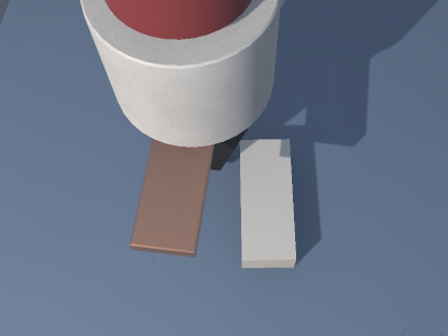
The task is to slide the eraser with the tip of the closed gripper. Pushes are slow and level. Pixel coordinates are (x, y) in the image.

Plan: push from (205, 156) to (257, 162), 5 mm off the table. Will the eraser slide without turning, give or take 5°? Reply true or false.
false
